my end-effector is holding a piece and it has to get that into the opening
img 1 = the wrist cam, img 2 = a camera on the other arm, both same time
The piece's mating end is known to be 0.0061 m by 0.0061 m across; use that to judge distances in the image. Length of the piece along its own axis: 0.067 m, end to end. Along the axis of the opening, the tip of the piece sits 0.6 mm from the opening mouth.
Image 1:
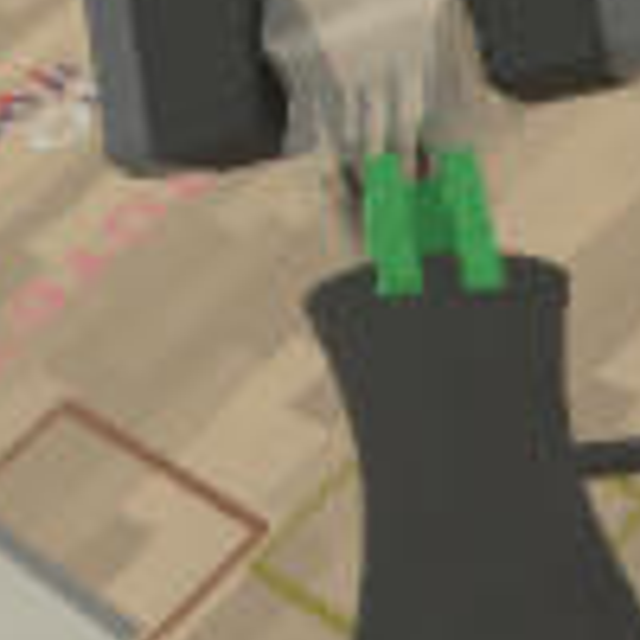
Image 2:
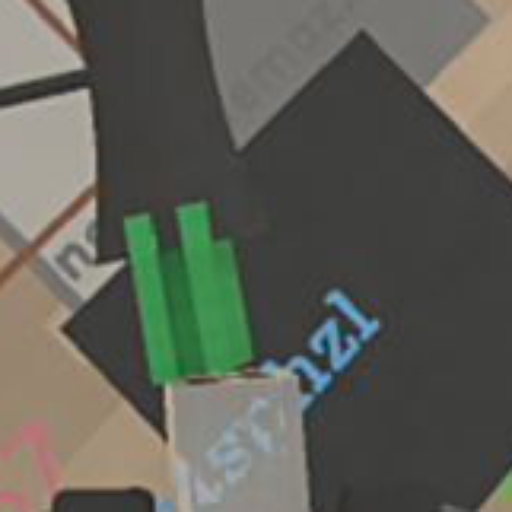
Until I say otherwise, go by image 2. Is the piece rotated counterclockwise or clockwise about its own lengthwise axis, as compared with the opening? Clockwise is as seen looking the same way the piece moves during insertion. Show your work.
Across its tip, its midline runs from (165, 379) to (243, 364)
Matched to the opening, that would run from (164, 380) to (244, 362)
So it's rolled about 21° clockwise
Answer: Clockwise

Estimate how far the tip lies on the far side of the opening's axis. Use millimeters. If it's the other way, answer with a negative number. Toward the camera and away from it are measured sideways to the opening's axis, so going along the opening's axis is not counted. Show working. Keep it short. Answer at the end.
Image 2: tip at (204, 371), opening at (228, 377)
Image 1: tip at (419, 197), opening at (390, 201)
Let g be the gap along the axis, d the offset away from image 2's camera, and s the offset to the right in image 2
s ≈ -1.8 mm
In image 2 it looks 0.6 mm out along the axis: 1.0 g + 0.08 d = 0.6
In image 1 it looks -0.3 mm out along the axis: 0.58 g + 0.77 d + 0.26 s = -0.3
Solving: g = 0.6 mm, d = -0.2 mm
Answer: -0.2

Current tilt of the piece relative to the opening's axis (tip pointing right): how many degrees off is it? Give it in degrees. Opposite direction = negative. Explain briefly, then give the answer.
Tip at (204, 371)
20 mm back along its center line: (156, 110)
If it were straight, that would be at (186, 106)
The difference has a component of 30.3 px left
At about 12.84 px/mm, that's 30.3 / 12.84 = 2.4 mm
Its back end leans asin(2.4 / 20) = 7° that way, so its tip points right
Answer: 7
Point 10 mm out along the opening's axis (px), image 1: (387, 314)
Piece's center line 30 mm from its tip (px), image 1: (487, 563)
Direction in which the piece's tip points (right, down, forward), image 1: [-0.16, -0.38, 0.91]
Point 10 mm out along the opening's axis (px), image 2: (218, 242)
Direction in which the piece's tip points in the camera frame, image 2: [0.20, 0.96, -0.19]
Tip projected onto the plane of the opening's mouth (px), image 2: (205, 380)
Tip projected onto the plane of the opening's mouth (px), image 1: (419, 190)

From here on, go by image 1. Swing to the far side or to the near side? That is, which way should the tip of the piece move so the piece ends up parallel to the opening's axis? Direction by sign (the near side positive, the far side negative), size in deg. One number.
3

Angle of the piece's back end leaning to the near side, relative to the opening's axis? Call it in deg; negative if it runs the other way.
3
